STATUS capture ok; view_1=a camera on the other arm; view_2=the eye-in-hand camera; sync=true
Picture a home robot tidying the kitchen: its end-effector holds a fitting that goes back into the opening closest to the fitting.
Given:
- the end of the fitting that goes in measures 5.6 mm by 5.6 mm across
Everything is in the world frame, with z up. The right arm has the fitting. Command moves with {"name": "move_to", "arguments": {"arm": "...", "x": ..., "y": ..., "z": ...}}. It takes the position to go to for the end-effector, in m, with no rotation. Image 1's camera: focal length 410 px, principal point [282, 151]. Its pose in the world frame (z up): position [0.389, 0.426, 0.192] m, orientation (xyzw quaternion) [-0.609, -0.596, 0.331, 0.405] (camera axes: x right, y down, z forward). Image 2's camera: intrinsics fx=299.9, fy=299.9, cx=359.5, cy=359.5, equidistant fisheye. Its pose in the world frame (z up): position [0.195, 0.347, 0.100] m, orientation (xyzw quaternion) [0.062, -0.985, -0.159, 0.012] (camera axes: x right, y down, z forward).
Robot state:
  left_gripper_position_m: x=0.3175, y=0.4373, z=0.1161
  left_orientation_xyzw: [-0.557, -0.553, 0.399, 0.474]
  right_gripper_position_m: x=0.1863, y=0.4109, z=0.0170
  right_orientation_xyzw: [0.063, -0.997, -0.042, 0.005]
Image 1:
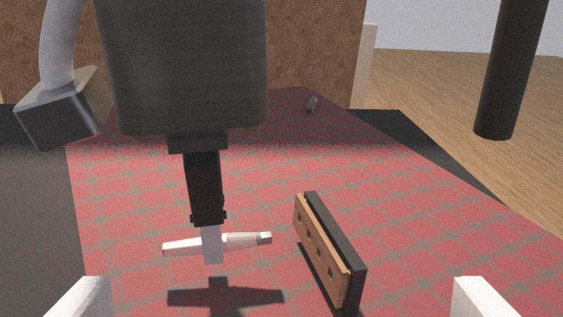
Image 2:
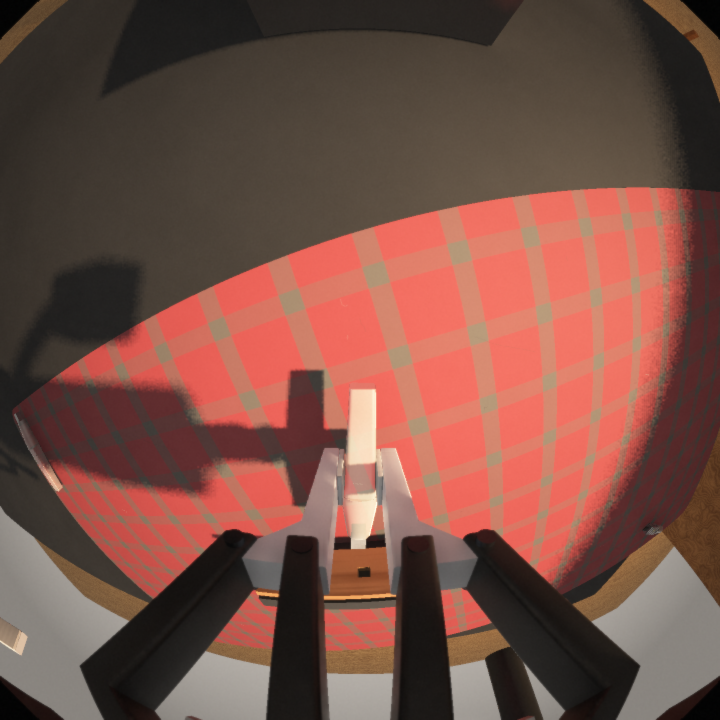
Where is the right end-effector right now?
x=0.1863, y=0.4109, z=0.0170
